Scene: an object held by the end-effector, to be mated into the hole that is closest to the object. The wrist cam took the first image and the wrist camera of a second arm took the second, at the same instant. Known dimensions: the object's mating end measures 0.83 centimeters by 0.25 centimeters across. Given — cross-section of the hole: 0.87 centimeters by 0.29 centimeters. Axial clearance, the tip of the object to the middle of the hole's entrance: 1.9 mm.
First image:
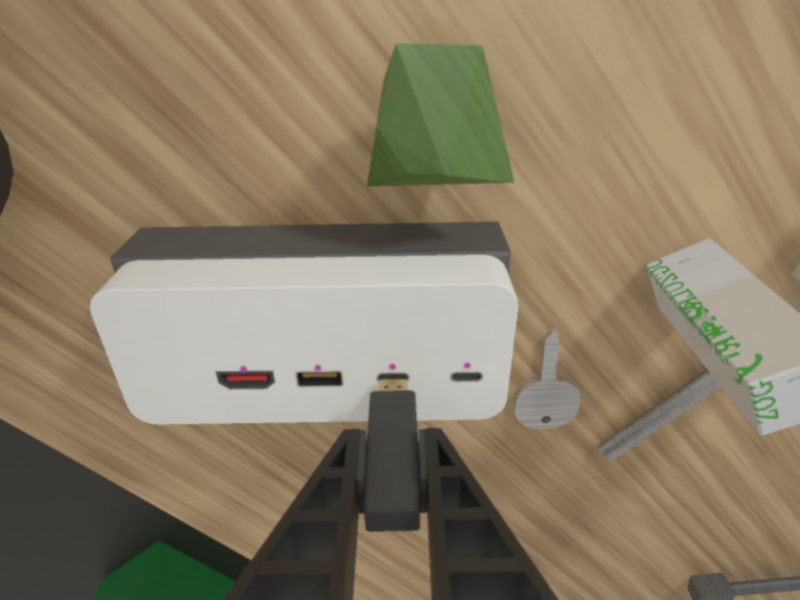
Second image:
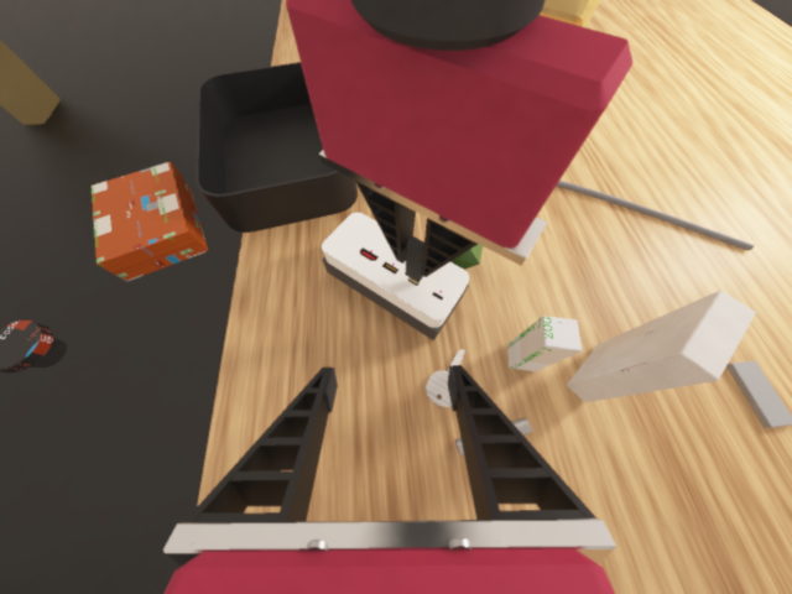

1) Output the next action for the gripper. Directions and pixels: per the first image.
It's lined up and straight, so slide it straight in.
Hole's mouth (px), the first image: (392, 377)
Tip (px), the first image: (392, 382)
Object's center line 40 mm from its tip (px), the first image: (392, 504)
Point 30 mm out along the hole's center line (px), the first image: (392, 461)
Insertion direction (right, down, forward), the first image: [-0.01, -0.53, 0.85]
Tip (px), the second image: (413, 280)
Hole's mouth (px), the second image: (413, 281)
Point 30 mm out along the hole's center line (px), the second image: (416, 259)
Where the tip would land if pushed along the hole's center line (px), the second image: (413, 281)
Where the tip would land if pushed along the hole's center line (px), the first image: (393, 377)
